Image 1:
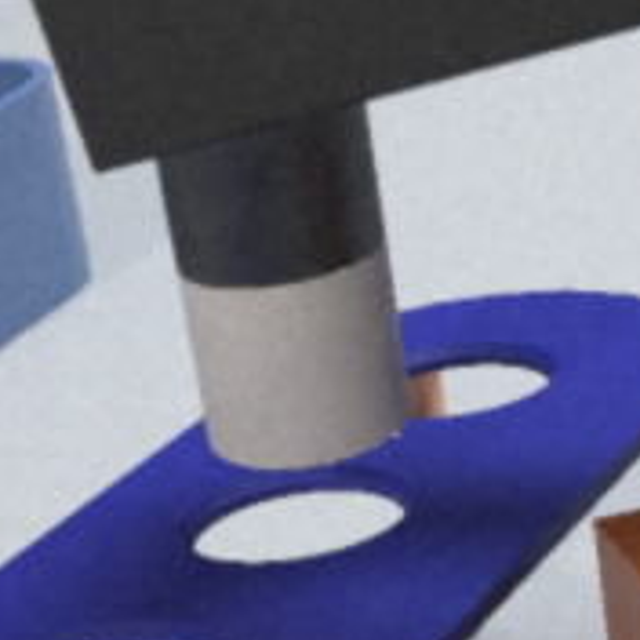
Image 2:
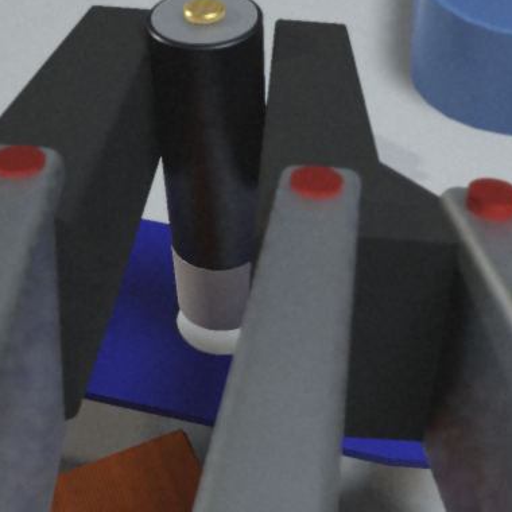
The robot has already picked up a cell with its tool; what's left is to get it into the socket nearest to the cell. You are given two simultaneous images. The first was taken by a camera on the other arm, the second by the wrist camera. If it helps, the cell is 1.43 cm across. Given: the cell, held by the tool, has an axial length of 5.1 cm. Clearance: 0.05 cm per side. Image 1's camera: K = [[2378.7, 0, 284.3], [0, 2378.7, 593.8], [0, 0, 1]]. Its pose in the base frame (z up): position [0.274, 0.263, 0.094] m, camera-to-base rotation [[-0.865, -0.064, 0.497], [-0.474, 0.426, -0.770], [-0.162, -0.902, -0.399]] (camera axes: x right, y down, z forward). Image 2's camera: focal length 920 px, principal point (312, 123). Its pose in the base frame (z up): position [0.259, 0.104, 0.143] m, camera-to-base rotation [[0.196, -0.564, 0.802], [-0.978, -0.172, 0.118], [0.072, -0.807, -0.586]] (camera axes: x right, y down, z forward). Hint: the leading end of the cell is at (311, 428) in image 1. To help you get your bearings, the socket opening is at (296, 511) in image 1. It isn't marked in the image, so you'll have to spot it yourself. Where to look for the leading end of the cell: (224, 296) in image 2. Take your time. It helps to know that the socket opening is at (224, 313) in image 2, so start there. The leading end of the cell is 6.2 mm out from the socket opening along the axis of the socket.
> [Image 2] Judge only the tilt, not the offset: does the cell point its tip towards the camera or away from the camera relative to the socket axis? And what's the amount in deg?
1° away
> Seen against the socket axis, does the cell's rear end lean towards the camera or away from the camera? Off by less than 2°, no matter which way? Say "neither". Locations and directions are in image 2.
neither
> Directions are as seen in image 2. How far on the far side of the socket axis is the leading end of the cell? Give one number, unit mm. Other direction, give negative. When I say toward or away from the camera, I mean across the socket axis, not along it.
-2
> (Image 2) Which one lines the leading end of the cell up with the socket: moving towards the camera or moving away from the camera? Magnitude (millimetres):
2 mm away
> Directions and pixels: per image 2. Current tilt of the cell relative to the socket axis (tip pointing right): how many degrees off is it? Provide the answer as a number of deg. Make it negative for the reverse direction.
4
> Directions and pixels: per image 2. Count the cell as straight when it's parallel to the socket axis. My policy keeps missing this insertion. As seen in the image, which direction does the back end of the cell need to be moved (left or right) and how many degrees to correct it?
Right, 4 degrees
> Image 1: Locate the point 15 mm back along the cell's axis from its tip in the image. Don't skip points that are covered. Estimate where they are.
(276, 224)
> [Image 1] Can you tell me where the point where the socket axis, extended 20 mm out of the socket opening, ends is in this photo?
(248, 239)
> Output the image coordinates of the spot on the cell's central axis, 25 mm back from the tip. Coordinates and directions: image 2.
(215, 172)
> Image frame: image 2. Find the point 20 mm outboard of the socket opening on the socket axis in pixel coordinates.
(226, 220)
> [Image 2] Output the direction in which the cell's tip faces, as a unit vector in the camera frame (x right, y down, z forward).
[-0.01, 0.80, 0.60]
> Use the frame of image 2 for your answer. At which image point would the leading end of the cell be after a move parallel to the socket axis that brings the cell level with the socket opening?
(224, 323)
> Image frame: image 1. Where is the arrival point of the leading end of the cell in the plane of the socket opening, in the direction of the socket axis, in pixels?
(325, 509)
